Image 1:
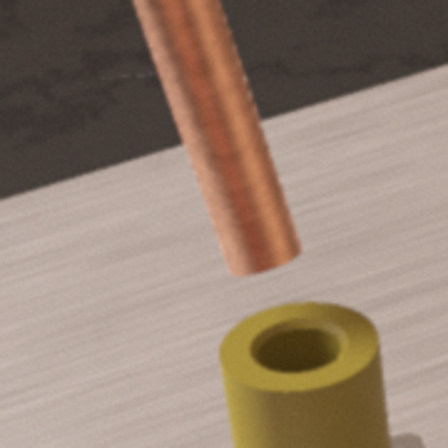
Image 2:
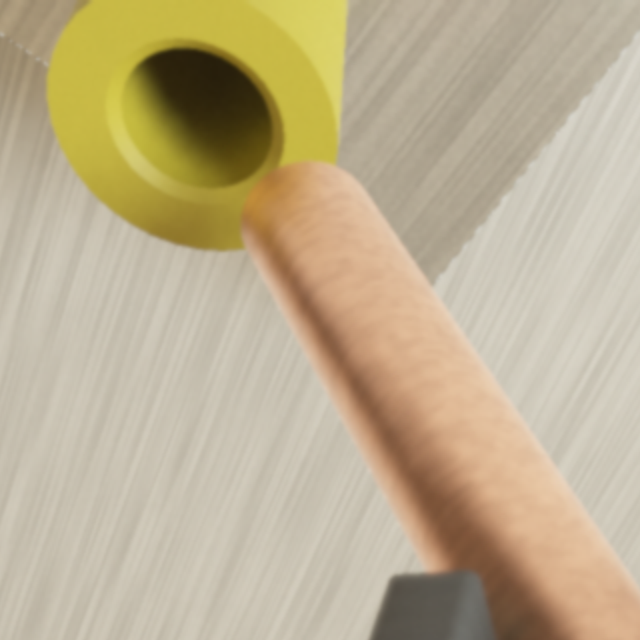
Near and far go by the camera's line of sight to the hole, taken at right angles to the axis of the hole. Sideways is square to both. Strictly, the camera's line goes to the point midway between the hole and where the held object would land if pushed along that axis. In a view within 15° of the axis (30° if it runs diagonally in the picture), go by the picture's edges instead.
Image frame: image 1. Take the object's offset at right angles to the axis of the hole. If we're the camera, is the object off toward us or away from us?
away from us
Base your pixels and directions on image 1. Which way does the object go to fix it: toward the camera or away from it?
Toward the camera, 10.6 mm.
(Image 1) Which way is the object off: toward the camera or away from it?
Away from the camera, 10.6 mm.
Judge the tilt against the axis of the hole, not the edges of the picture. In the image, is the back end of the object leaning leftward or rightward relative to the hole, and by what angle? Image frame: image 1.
Leftward, 11°
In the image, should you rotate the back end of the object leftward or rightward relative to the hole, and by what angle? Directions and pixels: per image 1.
Rightward, 11°
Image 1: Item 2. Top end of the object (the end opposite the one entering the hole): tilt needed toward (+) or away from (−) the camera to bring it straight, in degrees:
14°
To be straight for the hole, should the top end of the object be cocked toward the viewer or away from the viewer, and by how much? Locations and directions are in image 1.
Toward the viewer, 14°
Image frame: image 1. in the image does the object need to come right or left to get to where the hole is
right
